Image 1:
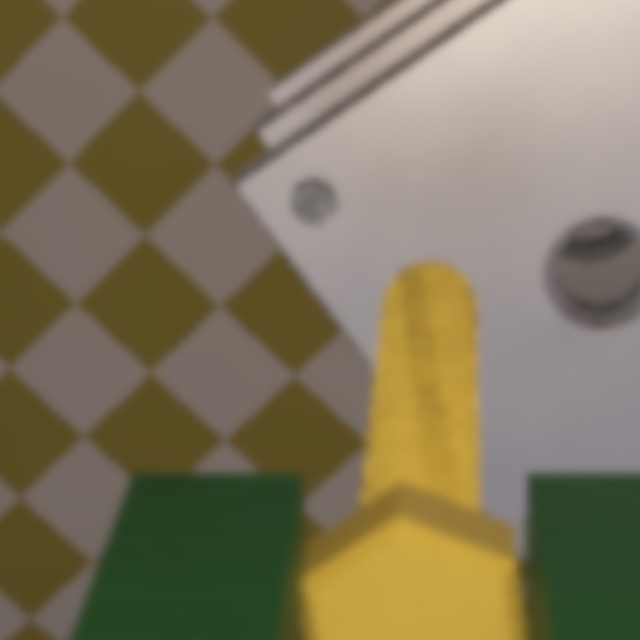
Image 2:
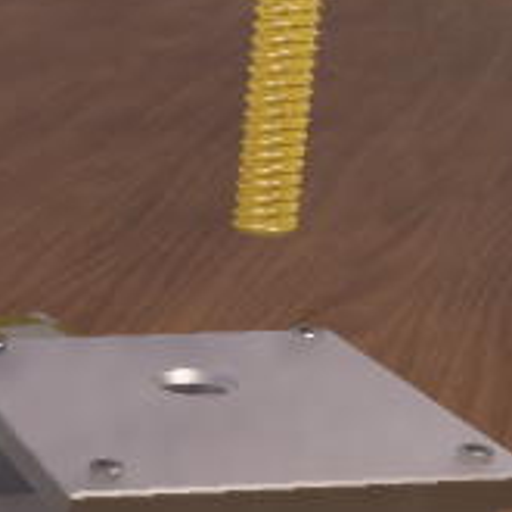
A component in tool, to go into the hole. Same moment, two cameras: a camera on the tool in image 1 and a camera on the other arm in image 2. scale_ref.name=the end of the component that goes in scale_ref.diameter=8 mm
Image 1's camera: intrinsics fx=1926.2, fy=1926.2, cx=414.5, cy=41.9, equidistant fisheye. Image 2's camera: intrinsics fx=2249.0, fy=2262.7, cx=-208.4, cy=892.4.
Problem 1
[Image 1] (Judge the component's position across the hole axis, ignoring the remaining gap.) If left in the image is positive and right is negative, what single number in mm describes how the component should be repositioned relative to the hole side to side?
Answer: -15 mm

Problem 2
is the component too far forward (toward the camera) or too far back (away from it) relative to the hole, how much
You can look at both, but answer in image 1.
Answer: too far forward, 4 mm
